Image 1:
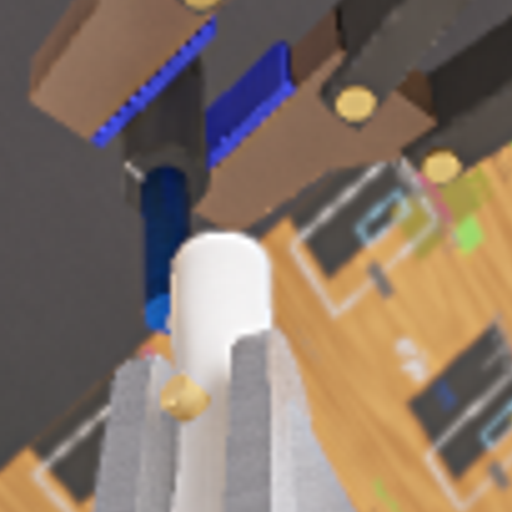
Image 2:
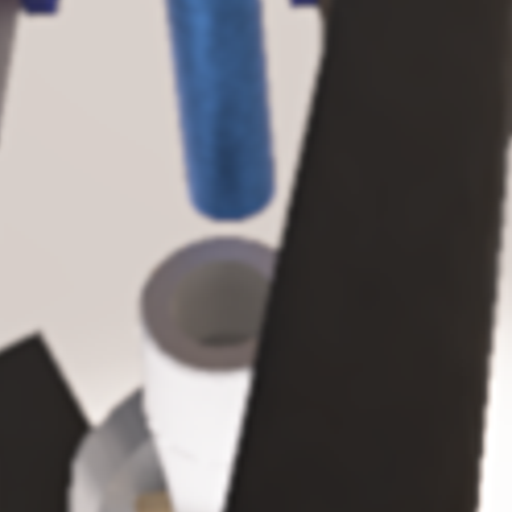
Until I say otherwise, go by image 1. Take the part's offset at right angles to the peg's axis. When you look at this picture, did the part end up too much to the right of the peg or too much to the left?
right
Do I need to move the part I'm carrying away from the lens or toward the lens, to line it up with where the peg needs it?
I need to move it away from the lens.
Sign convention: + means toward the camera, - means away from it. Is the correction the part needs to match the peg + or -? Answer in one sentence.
The correction is -.
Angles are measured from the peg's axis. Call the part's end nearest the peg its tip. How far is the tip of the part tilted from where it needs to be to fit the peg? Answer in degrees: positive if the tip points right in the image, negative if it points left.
+4°
